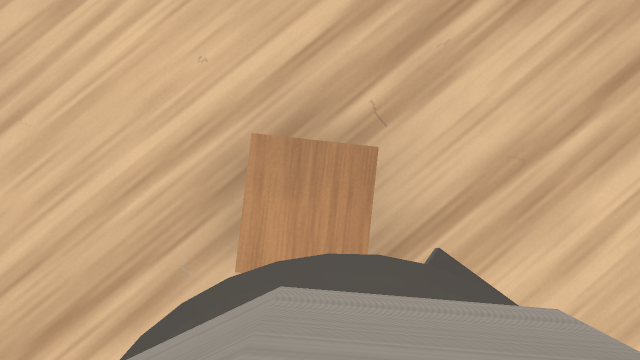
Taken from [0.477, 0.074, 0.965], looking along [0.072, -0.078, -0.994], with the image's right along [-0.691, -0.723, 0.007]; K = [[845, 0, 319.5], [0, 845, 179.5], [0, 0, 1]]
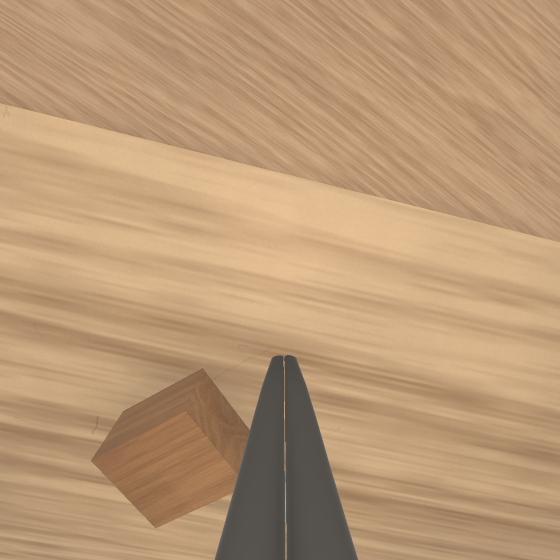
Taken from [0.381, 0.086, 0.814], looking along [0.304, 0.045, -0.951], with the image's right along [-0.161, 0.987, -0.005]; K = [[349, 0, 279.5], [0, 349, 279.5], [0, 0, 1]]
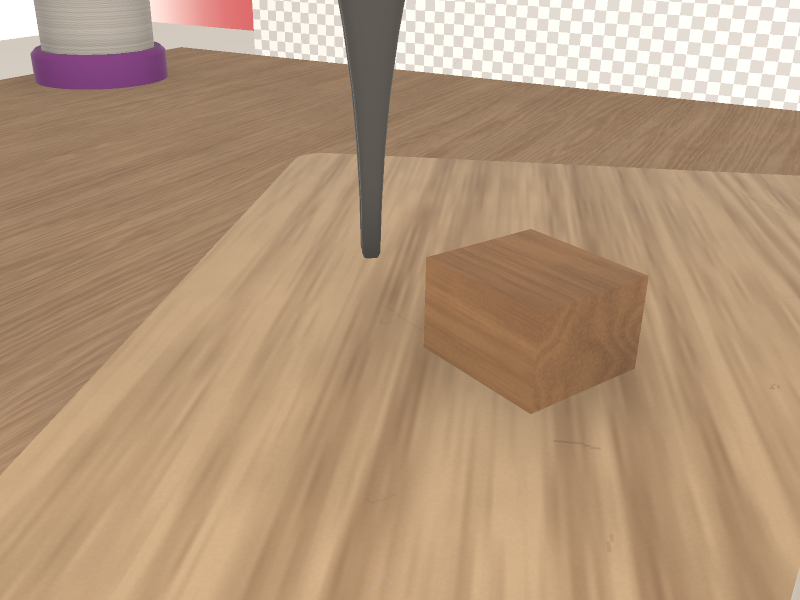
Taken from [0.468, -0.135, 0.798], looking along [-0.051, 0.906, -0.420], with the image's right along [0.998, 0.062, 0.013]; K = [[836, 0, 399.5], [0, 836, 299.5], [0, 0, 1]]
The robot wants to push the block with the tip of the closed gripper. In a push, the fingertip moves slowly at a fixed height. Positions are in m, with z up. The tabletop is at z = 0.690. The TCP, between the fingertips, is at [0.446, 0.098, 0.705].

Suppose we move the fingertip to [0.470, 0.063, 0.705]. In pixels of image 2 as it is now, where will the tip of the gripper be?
[180, 402]

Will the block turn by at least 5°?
Yes.

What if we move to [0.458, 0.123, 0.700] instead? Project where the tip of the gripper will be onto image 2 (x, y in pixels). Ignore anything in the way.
[342, 391]

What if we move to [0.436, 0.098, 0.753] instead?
[292, 438]
